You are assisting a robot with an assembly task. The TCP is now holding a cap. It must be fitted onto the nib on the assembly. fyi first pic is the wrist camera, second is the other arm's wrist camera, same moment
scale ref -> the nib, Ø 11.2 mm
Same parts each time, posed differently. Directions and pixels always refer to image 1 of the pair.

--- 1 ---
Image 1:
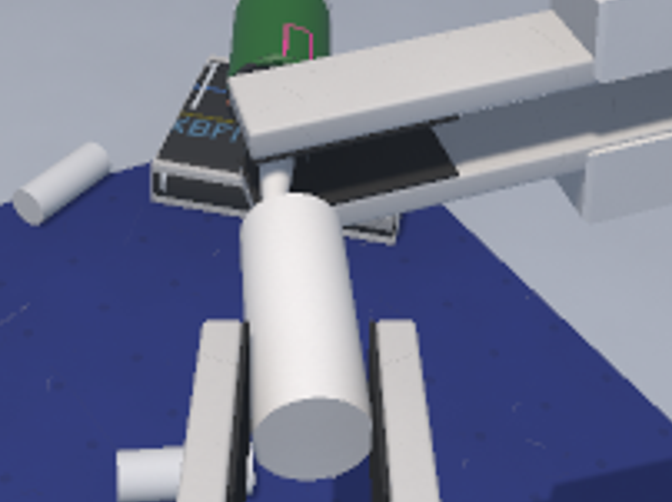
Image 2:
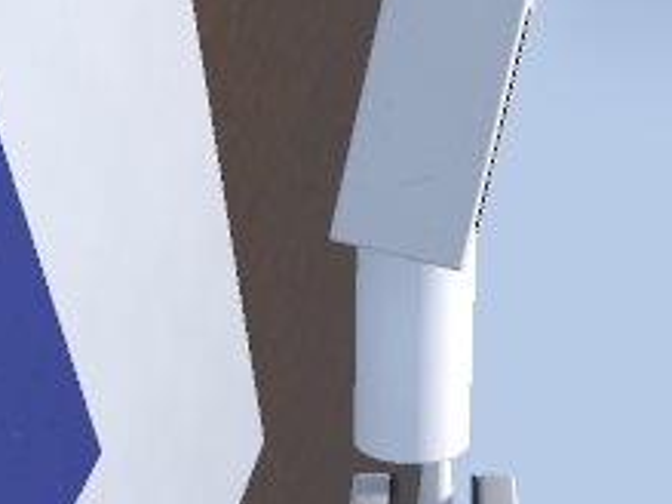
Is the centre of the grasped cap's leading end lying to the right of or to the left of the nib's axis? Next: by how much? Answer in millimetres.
2.6 mm right

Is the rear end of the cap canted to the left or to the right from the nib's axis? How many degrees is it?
5 degrees right

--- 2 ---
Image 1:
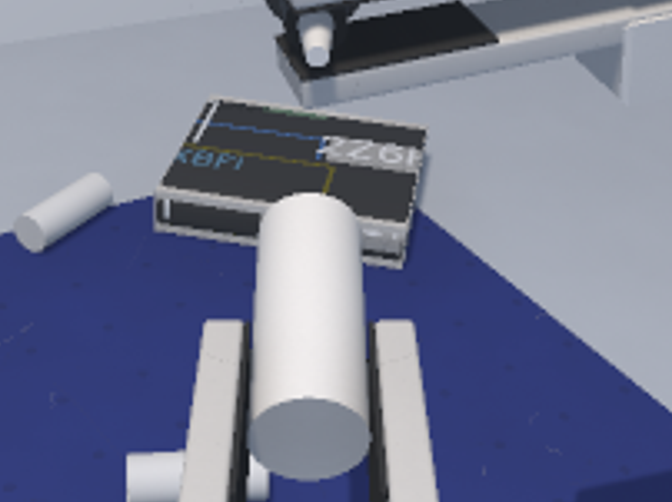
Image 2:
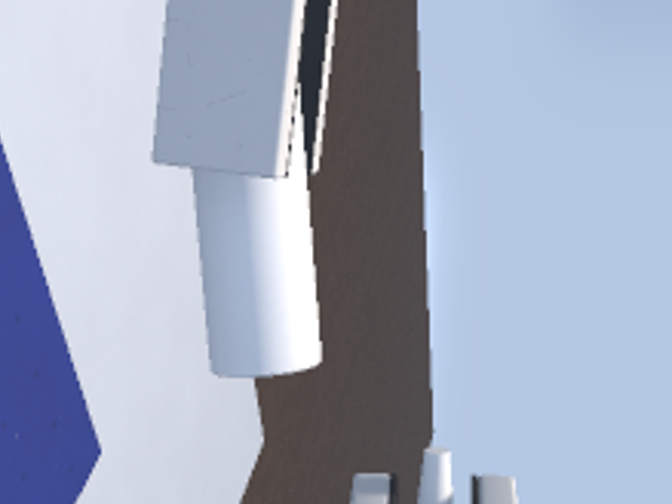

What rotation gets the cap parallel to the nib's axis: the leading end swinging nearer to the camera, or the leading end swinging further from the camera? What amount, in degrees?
6 degrees further

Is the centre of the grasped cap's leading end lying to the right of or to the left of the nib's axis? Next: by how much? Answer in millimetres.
2.1 mm left

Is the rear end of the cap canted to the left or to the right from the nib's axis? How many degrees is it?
1 degree left

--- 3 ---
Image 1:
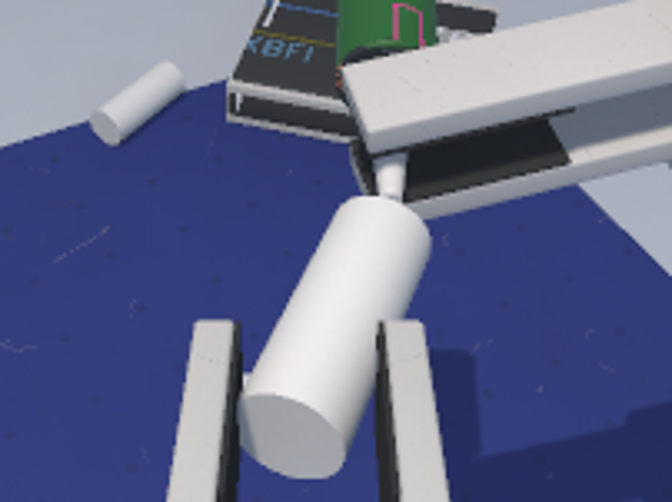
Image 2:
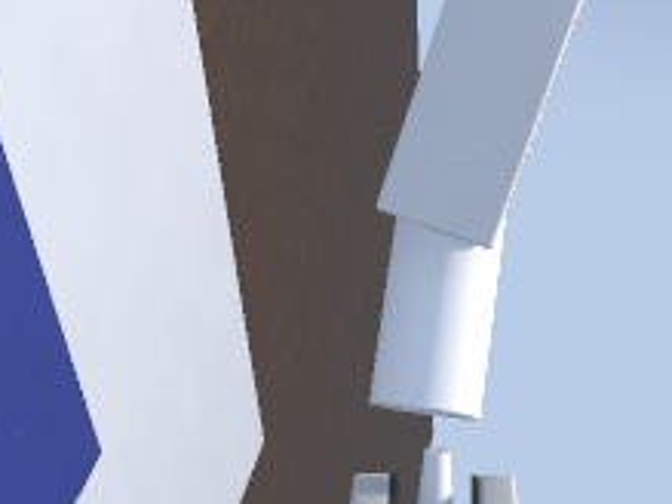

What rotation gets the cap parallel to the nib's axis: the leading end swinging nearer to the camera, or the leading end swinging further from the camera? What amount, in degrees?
5 degrees nearer

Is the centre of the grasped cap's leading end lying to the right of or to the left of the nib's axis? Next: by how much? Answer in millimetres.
1.4 mm left

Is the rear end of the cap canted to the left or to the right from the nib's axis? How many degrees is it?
18 degrees left

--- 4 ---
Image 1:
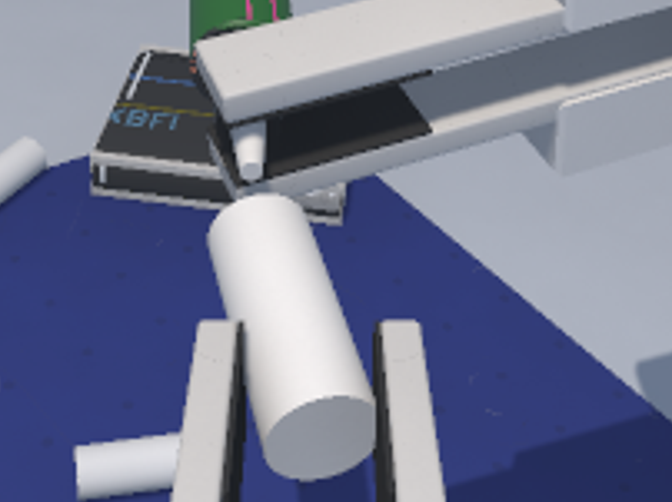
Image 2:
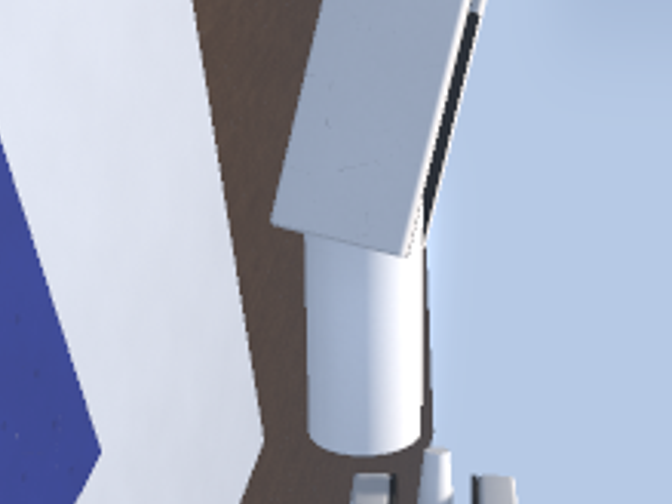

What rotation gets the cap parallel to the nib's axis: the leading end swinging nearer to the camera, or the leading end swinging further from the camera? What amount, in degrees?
1 degree further

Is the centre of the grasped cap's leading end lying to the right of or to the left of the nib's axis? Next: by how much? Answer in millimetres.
0.4 mm right

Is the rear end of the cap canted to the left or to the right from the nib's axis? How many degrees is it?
9 degrees right
